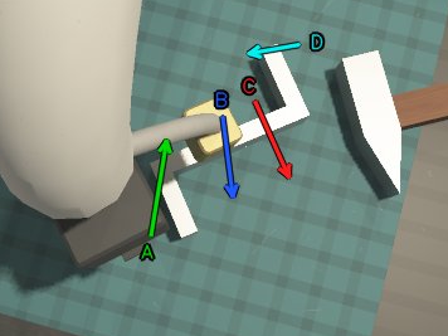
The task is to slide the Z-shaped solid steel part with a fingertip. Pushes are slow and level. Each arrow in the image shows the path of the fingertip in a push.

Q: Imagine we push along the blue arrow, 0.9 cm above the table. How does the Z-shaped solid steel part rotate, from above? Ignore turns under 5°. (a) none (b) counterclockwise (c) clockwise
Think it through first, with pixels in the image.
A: The push goes from (222, 117) to (232, 196).
In the image, it goes mostly down.
The center of mass is at (229, 142).
The push's line passes through the center of mass.
Pushing down, through the center of mass, slides it with almost no turn.
Answer: a
